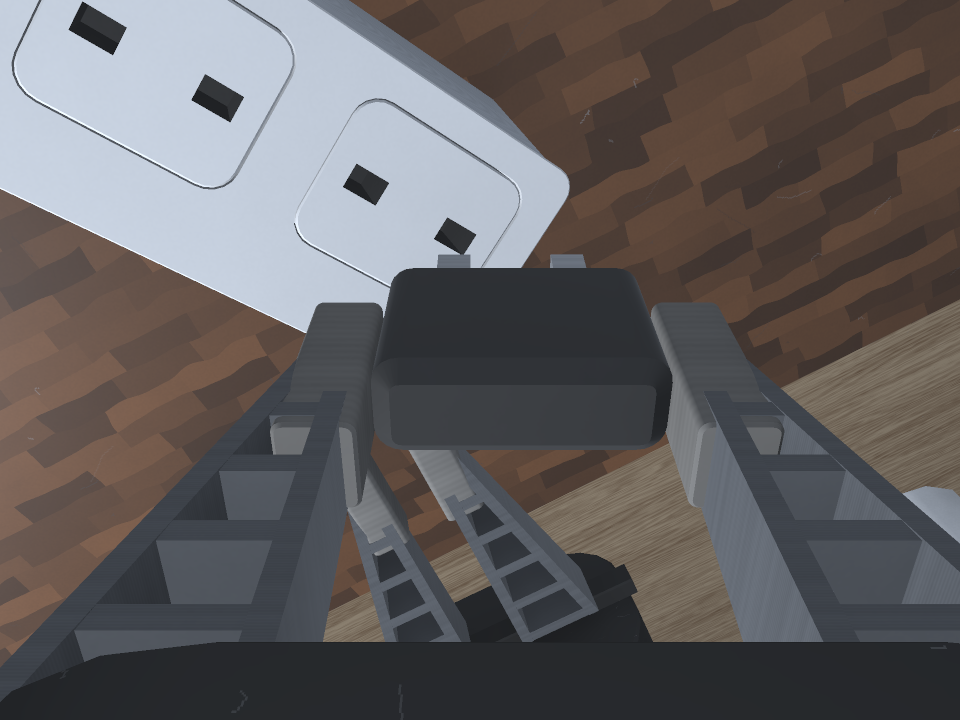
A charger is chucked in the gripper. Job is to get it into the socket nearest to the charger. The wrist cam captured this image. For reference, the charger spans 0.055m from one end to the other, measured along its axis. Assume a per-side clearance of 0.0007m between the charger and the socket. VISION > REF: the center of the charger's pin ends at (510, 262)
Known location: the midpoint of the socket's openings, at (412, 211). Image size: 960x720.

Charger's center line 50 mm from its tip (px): (520, 397)
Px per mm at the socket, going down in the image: 4.8
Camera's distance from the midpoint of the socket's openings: 18.0 cm
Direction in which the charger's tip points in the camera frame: [0.00, -0.50, 0.87]
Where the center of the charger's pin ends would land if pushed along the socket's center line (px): (487, 239)
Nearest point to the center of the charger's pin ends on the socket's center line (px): (429, 234)

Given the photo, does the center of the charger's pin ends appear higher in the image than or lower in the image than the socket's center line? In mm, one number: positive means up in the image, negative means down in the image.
-7.4

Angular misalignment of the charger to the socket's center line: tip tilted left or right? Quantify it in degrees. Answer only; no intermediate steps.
Right, 16 degrees

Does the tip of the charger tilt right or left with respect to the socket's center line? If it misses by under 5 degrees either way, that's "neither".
Right

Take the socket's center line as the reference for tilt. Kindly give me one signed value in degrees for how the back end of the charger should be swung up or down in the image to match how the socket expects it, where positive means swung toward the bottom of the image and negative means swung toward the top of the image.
-4°

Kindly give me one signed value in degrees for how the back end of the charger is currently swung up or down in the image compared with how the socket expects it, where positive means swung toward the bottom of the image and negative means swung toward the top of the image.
+4°

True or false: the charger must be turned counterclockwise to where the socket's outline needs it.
False

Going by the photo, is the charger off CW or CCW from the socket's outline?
It's off 35° CCW.
